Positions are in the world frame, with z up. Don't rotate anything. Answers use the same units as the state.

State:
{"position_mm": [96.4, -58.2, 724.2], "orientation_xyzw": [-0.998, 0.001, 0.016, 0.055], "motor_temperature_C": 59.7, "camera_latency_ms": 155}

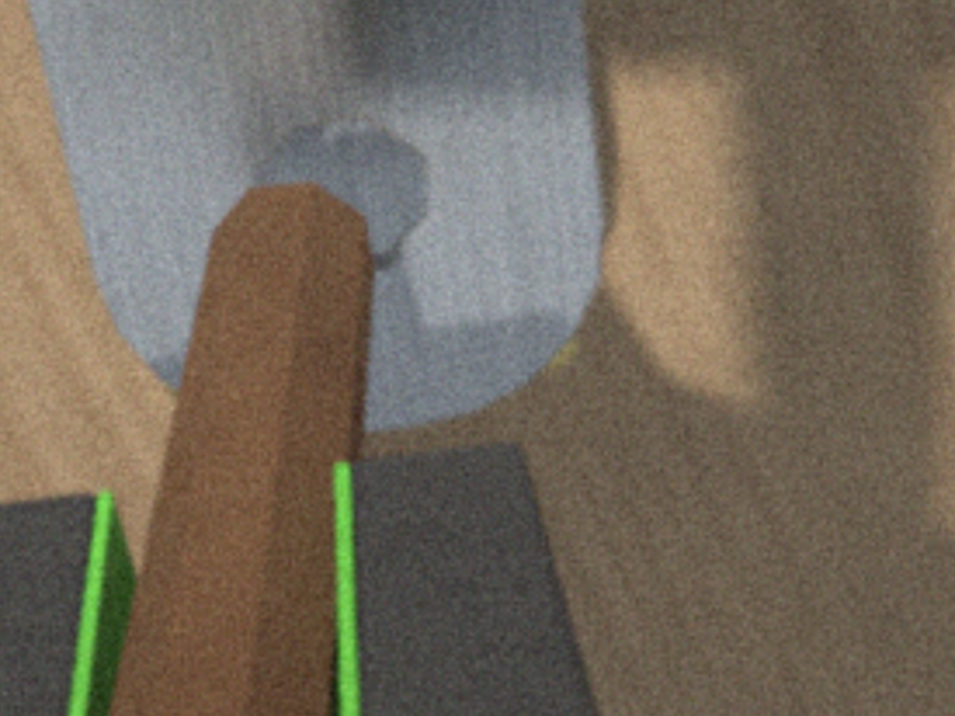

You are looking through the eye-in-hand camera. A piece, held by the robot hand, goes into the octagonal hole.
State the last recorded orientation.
[-0.998, 0.001, 0.016, 0.055]
